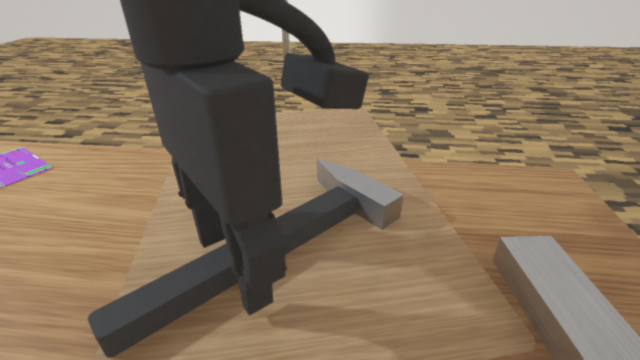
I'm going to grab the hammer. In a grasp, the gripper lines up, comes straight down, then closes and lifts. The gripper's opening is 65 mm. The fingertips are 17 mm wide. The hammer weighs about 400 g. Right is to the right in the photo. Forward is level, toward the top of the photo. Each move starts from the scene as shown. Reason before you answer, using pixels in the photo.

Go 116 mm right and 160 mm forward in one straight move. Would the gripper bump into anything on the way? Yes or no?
Path of the gripper's tip: (233, 269) to (371, 158)
Height above the table: 8 mm to 8 mm
After 115 mm, a finger hits the hammer at (359, 191).
Answer: Yes

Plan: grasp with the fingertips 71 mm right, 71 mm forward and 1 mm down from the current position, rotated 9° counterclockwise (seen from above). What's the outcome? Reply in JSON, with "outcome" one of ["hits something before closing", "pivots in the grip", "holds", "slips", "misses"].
Open fingertips: (306, 194) and (361, 225)
Their height above the table: 7 mm
Way in: clear.
The fingers overlap it by 11 mm from their tips.
Width at the pads: 22 mm
Once gripped, the pads press on it head-on.
Weight: about 400 g
Center of mass: (347, 199), 15 mm horizontally from the middle of where it's gripped
The pads can hold that.
Answer: {"outcome": "holds"}

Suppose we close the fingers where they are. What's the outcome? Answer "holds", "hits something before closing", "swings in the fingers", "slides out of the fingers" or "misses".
Open fingertips: (214, 243) and (255, 299)
Their height above the table: 8 mm
Way in: clear.
The fingers overlap it by 10 mm from their tips.
Width at the pads: 23 mm
Once gripped, the pads press on it about 5° from head-on.
Weight: about 400 g
Center of mass: (347, 199), 115 mm horizontally from the middle of where it's gripped
That's more twist than the pads can resist.
Answer: swings in the fingers

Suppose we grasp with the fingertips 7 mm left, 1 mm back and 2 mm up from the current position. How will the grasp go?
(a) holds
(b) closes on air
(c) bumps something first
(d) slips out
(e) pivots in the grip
Open fingertips: (205, 242) and (243, 298)
Their height above the table: 10 mm
Way in: clear.
The fingers overlap it by 9 mm from their tips.
Width at the pads: 23 mm
Once gripped, the pads press on it about 5° from head-on.
Weight: about 400 g
Center of mass: (347, 199), 121 mm horizontally from the middle of where it's gripped
That's more twist than the pads can resist.
Answer: e
